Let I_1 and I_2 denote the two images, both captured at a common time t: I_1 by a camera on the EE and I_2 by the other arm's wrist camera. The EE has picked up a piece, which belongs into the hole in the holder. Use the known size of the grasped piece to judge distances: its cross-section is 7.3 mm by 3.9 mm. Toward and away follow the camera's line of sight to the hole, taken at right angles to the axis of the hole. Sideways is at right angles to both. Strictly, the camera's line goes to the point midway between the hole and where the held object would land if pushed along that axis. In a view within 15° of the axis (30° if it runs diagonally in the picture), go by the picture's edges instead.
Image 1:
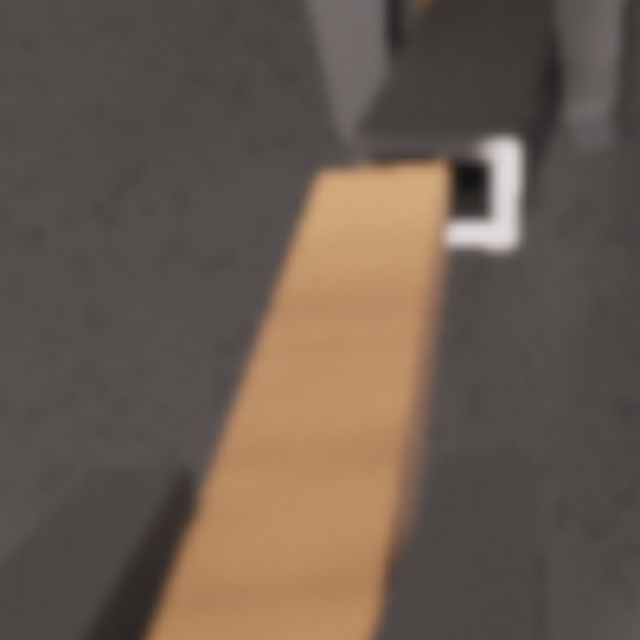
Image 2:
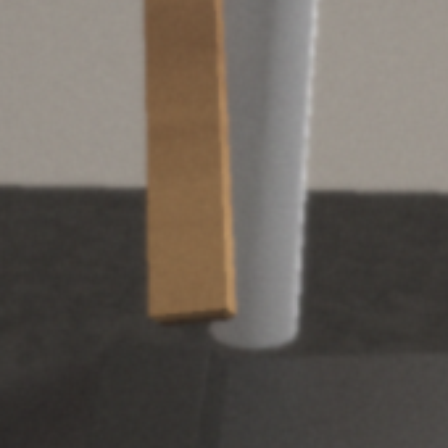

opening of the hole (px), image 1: [432, 190]
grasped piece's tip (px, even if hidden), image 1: [386, 199]
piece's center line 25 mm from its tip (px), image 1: [356, 320]
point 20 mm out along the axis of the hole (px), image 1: [367, 336]
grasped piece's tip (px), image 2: [193, 320]
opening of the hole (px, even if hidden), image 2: [168, 356]
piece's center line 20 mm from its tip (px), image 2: [187, 125]
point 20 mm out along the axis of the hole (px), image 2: [198, 167]
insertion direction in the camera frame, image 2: [-0.06, 0.91, -0.42]
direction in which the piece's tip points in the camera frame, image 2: [0.09, 0.95, -0.29]
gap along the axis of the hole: 3.3 mm
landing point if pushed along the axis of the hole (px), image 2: [188, 354]
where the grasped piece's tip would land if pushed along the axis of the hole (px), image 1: [396, 178]

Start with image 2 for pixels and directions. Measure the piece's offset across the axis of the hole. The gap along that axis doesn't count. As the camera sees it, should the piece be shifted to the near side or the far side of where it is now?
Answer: the far side

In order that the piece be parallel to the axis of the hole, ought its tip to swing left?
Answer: yes

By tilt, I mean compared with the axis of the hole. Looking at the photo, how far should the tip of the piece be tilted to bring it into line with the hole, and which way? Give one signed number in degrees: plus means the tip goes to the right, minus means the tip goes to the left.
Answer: -10.2°

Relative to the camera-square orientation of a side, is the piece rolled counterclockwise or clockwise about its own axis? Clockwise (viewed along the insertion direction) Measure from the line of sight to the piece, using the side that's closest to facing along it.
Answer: clockwise

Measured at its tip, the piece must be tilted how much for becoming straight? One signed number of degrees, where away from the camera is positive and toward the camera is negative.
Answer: -5.8°
